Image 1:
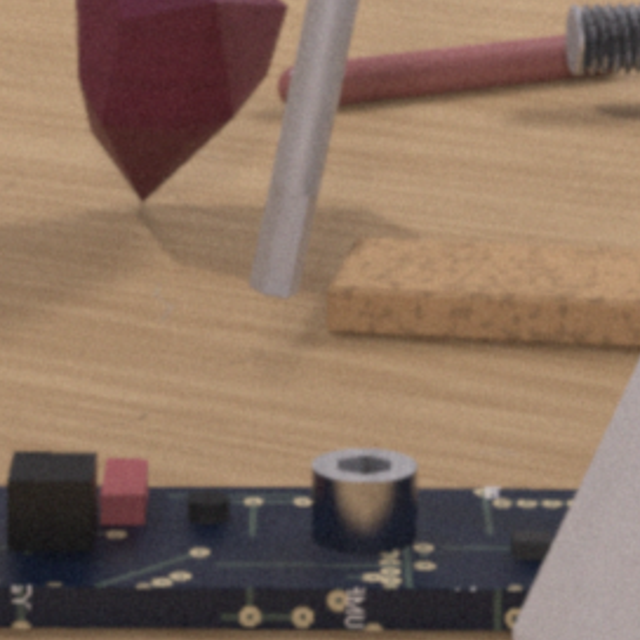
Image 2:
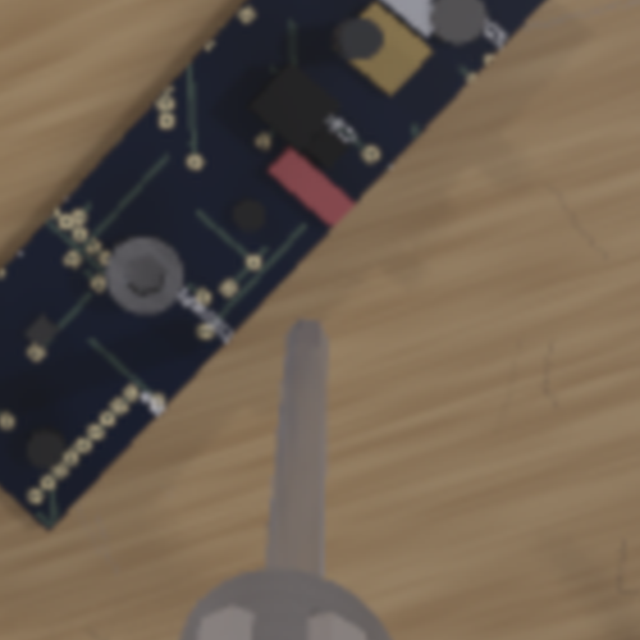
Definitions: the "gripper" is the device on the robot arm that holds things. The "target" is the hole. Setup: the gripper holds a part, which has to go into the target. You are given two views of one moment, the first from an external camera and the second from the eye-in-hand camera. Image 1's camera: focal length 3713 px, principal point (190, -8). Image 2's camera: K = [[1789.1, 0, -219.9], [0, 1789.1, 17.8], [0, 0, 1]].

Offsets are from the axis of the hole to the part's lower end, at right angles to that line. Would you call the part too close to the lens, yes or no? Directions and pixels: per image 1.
No
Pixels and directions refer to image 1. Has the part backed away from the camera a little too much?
Yes
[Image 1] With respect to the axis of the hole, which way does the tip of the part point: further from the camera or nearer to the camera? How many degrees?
nearer, 1 deg
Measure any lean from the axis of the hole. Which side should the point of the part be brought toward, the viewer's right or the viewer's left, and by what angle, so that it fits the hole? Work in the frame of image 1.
The viewer's right, 11°
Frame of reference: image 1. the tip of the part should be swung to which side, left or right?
right
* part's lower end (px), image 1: (272, 292)
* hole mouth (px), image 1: (364, 465)
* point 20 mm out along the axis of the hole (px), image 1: (365, 245)
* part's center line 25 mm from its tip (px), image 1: (326, 31)
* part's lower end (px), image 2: (307, 335)
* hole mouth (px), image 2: (144, 275)
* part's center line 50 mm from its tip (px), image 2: (297, 506)
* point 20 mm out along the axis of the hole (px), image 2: (146, 296)
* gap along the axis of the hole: 11 mm
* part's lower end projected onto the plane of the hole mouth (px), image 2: (298, 322)
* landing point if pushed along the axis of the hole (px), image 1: (272, 405)
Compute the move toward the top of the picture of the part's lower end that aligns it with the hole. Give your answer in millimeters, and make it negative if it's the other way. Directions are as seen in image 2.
5
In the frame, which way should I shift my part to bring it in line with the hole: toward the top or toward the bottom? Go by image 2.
top
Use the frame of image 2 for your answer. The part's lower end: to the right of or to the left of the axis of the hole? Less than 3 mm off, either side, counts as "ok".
right
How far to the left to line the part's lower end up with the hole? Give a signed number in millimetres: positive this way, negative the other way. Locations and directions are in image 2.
18
